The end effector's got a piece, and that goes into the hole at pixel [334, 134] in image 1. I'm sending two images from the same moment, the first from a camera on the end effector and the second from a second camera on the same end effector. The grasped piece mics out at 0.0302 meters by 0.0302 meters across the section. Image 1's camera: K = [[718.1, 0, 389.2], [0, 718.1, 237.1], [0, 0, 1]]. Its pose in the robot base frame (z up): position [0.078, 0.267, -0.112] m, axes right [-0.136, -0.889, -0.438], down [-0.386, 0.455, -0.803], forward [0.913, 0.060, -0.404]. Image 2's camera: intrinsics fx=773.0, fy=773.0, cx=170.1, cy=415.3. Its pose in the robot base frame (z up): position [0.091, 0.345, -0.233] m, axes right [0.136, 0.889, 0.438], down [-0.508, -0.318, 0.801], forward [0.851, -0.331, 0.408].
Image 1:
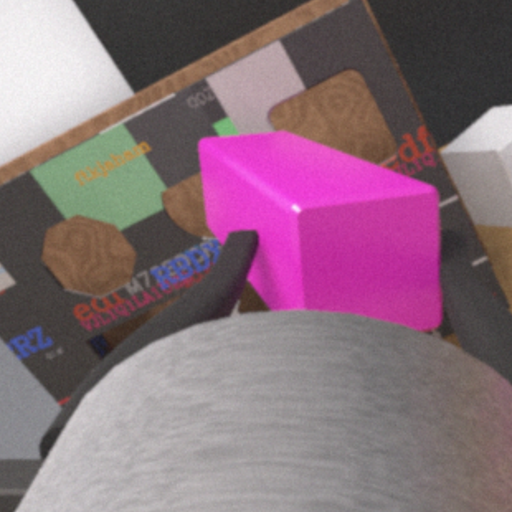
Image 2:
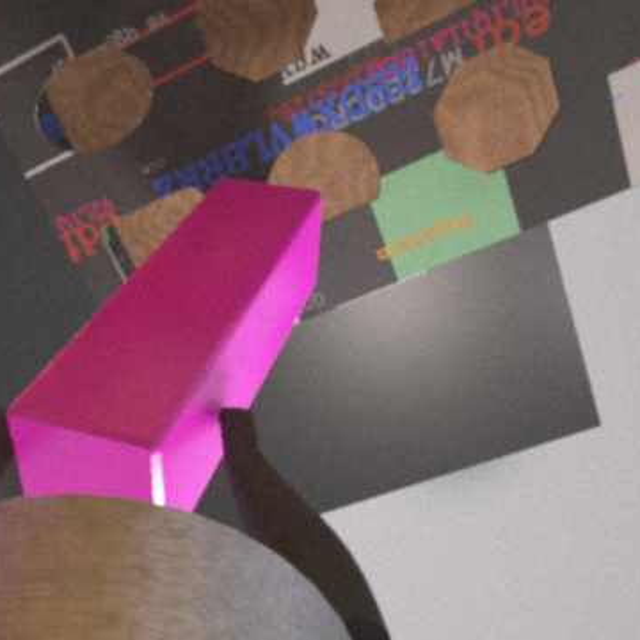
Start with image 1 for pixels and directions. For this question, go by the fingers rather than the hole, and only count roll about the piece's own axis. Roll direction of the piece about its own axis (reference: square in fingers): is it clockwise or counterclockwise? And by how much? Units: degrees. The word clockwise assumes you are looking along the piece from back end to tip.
3 deg counterclockwise
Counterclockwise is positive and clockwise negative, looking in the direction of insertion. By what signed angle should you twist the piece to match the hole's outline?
+26°
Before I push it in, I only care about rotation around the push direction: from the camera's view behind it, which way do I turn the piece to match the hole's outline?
Counterclockwise
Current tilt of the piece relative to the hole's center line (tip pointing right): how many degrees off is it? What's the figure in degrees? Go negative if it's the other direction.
-16
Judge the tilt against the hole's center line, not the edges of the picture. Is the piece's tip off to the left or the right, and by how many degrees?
The left, 16°
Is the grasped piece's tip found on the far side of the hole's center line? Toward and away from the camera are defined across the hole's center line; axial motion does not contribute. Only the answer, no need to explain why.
Yes
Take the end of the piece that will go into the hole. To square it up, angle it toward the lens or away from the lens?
Toward the lens
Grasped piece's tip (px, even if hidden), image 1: [248, 179]
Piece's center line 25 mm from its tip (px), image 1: [266, 192]
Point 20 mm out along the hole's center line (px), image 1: [335, 152]
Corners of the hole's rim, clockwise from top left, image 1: [264, 112], [356, 65], [401, 154], [314, 197]
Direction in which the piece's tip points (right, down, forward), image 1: [-0.39, -0.23, 0.89]
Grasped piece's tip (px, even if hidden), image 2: [267, 233]
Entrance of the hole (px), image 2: [170, 258]
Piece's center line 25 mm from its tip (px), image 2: [239, 273]
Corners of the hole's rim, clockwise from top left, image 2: [95, 231], [197, 182], [244, 285], [146, 327]
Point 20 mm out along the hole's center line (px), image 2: [165, 280]
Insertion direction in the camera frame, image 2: [0.08, -0.49, 0.87]
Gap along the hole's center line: 11 mm
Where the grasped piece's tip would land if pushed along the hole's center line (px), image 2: [266, 223]
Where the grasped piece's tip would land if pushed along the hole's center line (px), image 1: [252, 168]
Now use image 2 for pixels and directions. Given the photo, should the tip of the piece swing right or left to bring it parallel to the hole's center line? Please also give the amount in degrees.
18 deg left
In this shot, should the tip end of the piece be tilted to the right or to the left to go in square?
It should be tilted to the left.
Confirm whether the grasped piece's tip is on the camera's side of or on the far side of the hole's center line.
Camera's side
